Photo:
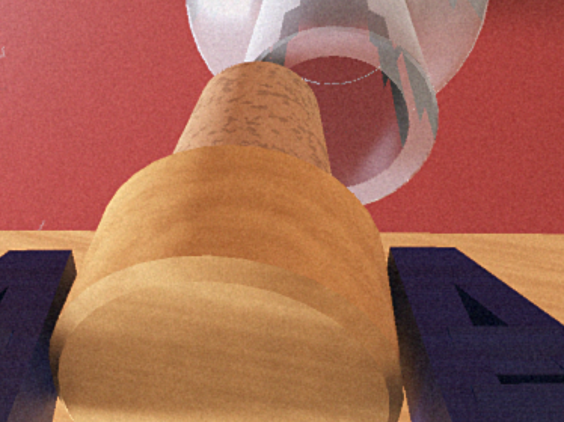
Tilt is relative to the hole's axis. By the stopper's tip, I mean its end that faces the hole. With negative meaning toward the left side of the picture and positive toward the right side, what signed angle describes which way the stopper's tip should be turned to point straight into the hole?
+2.1°
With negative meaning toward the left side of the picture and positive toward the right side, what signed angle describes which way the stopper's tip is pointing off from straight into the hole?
-2.1°
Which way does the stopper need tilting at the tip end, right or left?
Right
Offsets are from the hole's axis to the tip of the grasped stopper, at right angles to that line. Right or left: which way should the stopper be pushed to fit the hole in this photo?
It should be pushed to the right.
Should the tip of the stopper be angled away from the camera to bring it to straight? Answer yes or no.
yes
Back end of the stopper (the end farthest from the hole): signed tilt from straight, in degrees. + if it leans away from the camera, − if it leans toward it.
2.2°
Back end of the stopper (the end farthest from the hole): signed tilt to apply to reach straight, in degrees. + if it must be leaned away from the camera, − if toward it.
-2.2°
